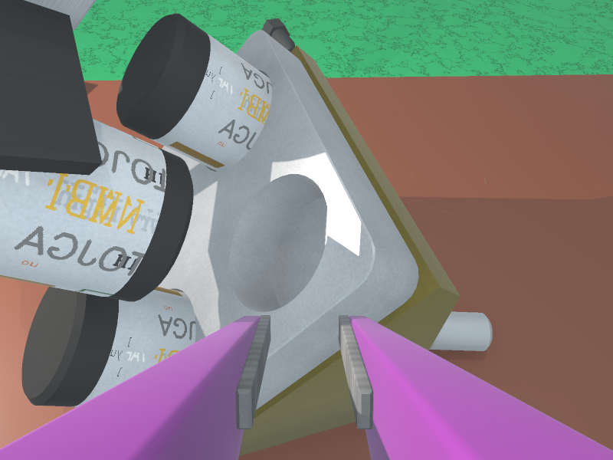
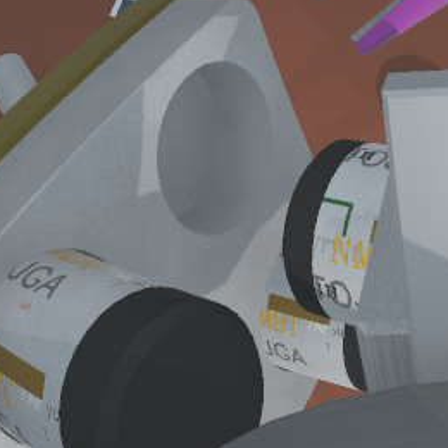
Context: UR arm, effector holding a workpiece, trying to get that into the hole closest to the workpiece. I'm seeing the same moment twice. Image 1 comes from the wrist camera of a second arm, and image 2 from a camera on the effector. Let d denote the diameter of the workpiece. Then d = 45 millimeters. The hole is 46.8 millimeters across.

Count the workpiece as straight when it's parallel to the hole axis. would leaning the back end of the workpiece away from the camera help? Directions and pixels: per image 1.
no

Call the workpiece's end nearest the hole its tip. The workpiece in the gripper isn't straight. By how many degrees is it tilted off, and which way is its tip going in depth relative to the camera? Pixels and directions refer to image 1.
2°, tip toward the camera

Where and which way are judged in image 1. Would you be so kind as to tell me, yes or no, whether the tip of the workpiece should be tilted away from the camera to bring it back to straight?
Yes

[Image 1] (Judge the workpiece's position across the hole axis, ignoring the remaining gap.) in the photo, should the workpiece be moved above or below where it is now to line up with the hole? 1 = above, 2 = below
1

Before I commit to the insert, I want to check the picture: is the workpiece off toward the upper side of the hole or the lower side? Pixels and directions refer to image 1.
It's off toward the lower side in the picture.

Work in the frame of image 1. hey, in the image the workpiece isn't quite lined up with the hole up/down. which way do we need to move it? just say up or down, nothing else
up

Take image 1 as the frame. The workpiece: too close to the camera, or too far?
Too far

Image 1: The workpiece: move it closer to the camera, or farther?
Closer

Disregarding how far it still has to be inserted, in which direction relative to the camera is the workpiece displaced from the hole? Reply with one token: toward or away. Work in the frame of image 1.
away
